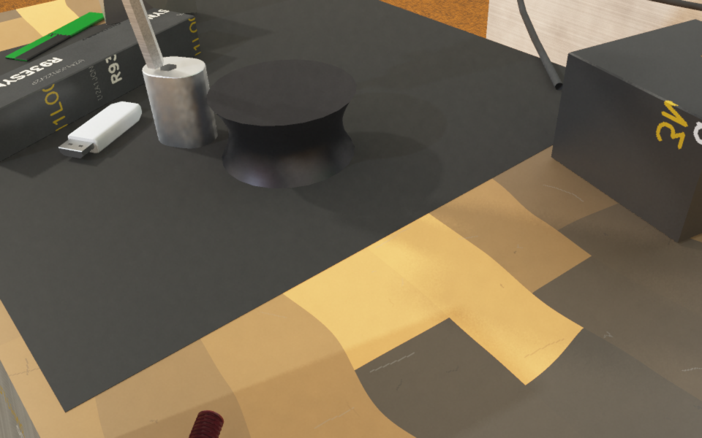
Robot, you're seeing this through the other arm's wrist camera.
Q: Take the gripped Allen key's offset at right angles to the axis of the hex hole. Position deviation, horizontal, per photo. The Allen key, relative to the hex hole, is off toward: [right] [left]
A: Left
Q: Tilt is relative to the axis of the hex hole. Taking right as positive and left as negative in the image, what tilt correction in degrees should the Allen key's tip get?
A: -7°
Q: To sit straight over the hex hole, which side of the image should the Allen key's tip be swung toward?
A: Left
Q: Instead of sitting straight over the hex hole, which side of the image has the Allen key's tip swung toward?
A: Right
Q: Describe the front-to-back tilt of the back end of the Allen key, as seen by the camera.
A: Leaning toward the camera
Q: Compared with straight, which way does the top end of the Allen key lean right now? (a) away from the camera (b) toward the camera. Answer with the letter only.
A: b
